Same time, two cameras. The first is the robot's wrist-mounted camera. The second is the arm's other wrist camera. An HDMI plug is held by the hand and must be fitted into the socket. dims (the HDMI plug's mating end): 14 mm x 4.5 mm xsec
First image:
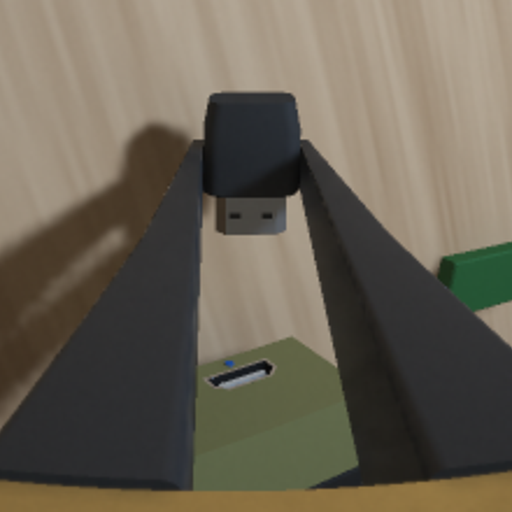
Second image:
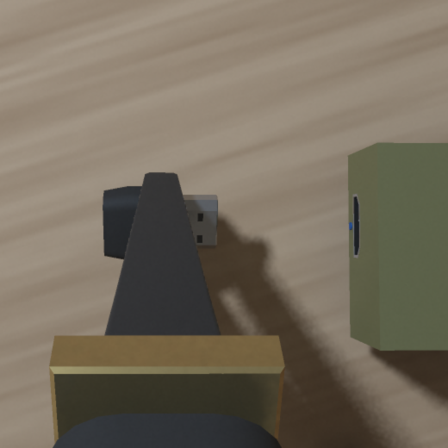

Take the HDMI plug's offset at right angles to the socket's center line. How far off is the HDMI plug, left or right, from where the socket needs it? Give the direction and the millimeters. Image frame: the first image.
0.9 mm right
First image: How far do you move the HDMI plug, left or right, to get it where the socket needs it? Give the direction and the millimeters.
0.9 mm left
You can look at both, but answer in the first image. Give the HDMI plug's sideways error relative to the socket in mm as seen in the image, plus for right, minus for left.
+0.9 mm
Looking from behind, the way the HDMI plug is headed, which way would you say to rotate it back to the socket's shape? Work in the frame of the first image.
Counterclockwise.
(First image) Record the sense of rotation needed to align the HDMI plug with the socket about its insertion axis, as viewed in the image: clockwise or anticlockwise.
anticlockwise
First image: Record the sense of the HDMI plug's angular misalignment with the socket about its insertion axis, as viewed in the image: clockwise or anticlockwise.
clockwise
